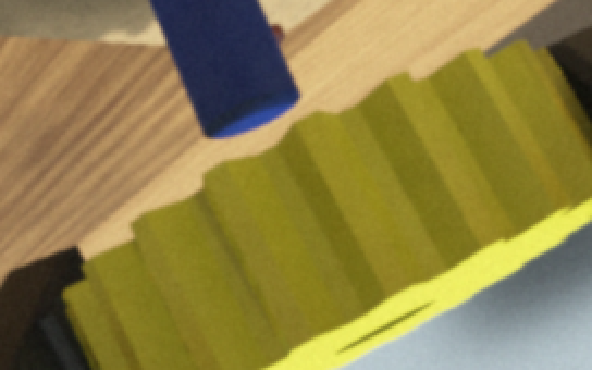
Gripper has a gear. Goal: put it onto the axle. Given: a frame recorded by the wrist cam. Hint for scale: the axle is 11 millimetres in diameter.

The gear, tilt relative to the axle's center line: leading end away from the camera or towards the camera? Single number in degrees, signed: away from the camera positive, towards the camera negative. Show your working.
Leading end at (313, 193)
10 mm back along its center line: (358, 278)
If it were straight, that would be at (352, 282)
The difference has a component of 0.1 px towards the camera
At about 1.06 px/mm, that's 0.1 / 1.06 = 0.1 mm
Its back end leans asin(0.1 / 10) = 1° that way, so its leading end points away from the camera
Answer: +1
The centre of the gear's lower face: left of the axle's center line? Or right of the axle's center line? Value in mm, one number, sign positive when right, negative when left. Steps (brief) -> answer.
Leading end at (313, 193), axle at (252, 115)
Gap along the axis ≈ 9.8 mm
Pushed straight on, it lands at (276, 109)
Its miss has a component of 24.6 px right
Scale that way ≈ 9.62 px/mm
Offset = 24.6 / 9.62 = 2.6 mm
Answer: +2.6
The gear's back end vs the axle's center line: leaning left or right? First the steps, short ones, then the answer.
Leading end at (313, 193)
10 mm back along its center line: (358, 278)
If it were straight, that would be at (352, 282)
The difference has a component of 7.6 px right
At about 9.96 px/mm, that's 7.6 / 9.96 = 0.8 mm
Its back end leans asin(0.8 / 10) = 5° that way, so its leading end points left
Answer: Right
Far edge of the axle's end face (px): (258, 128)
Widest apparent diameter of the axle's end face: 106 px
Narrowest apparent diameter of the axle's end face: 30 px
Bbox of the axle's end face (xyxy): [203, 89, 301, 139]
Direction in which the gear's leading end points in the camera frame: [-0.45, -0.84, 0.32]
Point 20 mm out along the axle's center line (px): (328, 293)
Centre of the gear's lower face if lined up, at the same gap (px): (289, 200)
